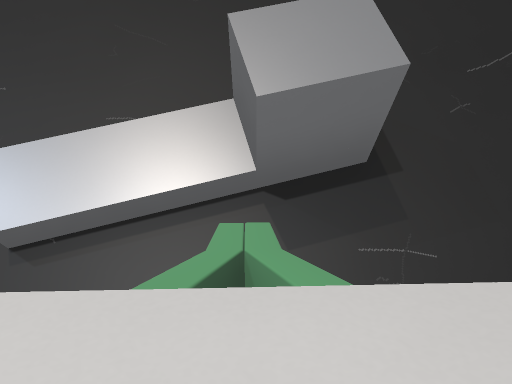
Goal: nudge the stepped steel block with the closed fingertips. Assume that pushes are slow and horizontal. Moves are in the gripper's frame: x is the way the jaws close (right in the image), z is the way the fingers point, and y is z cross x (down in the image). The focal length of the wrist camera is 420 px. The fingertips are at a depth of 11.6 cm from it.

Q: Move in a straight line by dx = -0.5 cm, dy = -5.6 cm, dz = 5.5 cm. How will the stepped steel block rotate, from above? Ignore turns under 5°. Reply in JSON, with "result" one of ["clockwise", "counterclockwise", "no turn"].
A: {"result": "no turn"}

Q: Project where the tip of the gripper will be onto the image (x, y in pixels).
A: [228, 50]

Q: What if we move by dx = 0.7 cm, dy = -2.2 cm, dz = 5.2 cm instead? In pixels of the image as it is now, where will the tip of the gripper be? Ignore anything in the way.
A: [264, 144]
